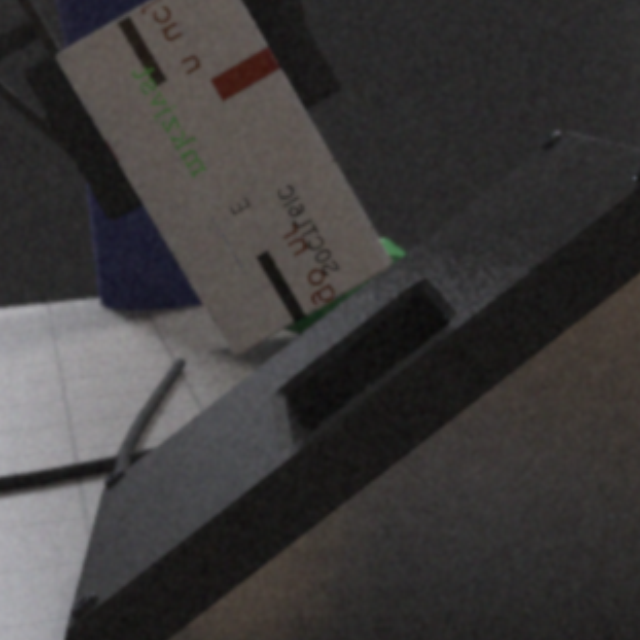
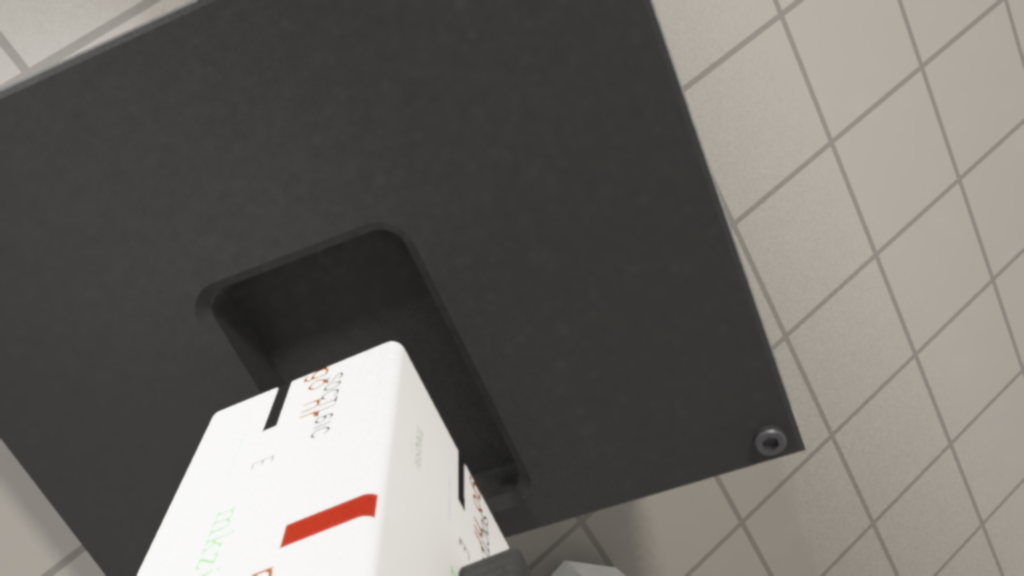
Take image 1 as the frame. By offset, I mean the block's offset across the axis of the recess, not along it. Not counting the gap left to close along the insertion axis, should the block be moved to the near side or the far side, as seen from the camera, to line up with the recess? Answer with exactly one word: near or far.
far
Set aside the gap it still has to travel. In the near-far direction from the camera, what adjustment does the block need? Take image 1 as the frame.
Move it farther from the camera.
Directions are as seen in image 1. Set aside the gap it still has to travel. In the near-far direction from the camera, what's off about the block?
It's too near the camera.
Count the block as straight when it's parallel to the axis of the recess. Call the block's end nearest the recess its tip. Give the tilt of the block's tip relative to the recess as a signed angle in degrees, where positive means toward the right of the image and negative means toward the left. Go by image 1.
-7°
